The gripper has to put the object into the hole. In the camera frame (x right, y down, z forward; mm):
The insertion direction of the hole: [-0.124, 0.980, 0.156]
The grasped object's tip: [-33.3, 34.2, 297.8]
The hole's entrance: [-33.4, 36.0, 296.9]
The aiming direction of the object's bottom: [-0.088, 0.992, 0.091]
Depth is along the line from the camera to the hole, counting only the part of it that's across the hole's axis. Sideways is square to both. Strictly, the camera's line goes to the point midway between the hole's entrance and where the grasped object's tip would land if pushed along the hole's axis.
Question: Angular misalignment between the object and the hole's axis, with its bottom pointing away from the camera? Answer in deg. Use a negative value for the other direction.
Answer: -4
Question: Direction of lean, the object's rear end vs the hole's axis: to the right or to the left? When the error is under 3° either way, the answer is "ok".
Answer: ok
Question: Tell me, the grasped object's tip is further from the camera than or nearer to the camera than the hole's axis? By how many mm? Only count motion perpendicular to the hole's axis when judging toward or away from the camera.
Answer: 1.2 mm further
